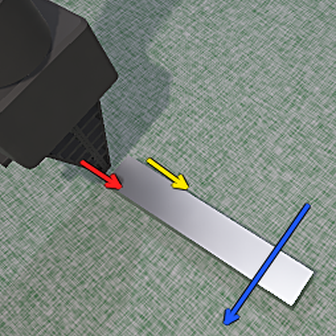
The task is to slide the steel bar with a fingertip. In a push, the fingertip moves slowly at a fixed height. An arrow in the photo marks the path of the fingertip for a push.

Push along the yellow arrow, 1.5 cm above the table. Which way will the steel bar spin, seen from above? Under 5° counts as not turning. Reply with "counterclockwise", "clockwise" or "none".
none
